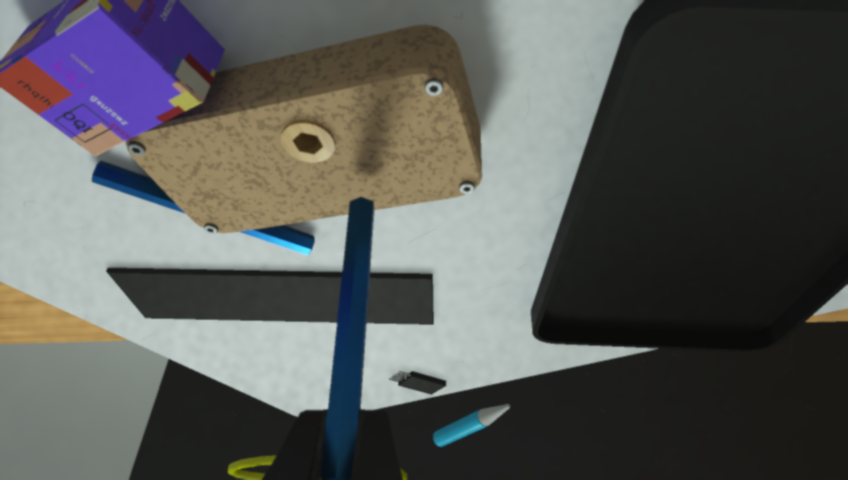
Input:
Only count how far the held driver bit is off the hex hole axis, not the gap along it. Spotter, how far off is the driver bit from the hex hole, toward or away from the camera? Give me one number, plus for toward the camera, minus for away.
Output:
-14.8 mm
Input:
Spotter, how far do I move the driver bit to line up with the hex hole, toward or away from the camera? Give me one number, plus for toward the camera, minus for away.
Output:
+14.8 mm
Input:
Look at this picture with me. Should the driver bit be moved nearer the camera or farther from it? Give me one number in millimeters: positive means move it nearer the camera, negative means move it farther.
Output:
+14.8 mm
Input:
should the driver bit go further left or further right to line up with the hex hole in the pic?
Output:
further left
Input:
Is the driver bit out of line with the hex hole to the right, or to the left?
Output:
right
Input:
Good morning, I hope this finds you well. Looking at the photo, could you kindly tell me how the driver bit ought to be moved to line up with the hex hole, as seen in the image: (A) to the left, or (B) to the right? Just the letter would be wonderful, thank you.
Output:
A
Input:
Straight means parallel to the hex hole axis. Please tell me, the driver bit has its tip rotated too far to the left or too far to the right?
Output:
Too far to the left.
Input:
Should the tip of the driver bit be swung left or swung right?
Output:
It should be swung right.
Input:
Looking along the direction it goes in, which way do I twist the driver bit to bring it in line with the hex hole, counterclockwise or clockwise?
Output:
Twist it 15.9° counterclockwise.
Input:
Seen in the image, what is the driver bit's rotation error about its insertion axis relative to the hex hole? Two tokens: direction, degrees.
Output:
clockwise 15.9
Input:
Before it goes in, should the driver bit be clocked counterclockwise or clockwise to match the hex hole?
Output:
counterclockwise
